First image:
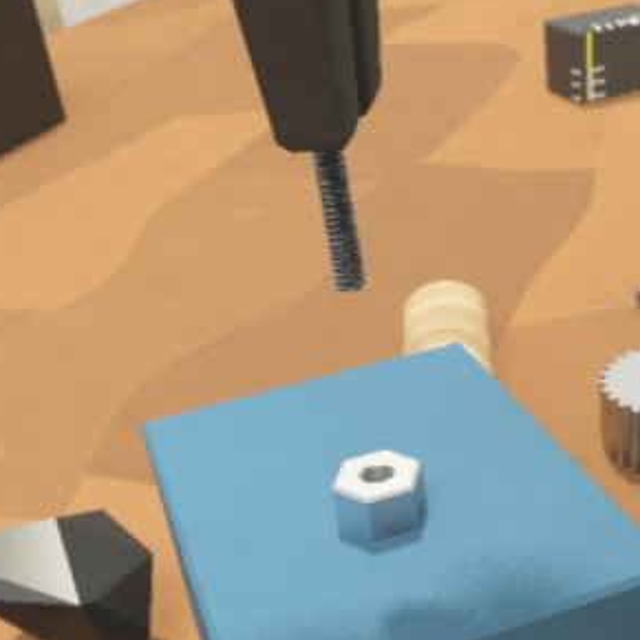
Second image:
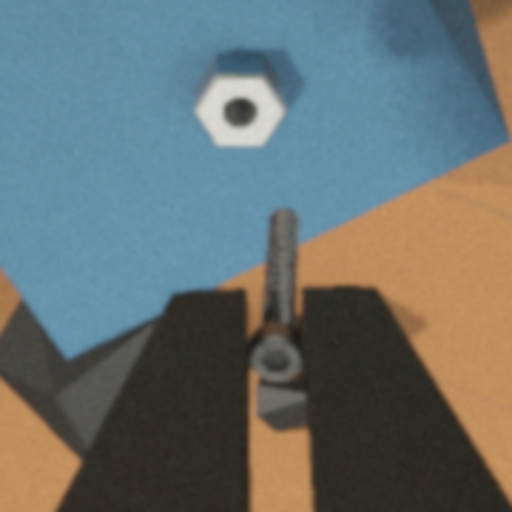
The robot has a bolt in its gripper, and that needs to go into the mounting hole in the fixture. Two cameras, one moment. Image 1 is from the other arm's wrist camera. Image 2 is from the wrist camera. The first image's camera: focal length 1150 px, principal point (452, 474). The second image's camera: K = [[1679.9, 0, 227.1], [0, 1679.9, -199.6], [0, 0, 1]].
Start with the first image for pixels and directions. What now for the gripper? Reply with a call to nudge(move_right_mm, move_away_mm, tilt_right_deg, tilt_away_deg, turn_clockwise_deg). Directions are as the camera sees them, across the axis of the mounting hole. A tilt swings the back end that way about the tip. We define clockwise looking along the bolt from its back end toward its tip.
nudge(-0.3, 4.4, 1, -4, 0)
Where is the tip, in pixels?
(351, 288)
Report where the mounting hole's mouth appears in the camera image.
(376, 473)
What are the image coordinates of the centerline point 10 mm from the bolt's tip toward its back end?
(332, 178)
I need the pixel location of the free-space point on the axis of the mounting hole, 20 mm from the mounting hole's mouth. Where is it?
(349, 296)
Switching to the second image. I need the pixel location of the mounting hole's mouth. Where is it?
(240, 112)
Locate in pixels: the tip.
(284, 219)
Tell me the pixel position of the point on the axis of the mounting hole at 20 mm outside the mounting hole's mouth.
(240, 217)
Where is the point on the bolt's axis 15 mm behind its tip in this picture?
(278, 322)
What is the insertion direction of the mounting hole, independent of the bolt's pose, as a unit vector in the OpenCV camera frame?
[0.01, -0.32, 0.95]
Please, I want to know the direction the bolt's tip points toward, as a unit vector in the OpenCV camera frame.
[0.07, -0.36, 0.93]
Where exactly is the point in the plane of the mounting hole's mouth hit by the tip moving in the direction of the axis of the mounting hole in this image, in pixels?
(278, 100)
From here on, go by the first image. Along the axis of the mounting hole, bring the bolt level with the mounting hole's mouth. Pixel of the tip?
(382, 495)
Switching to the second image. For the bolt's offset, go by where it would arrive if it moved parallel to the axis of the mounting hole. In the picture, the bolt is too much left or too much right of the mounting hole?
Too much right
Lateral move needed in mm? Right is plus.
-4 mm
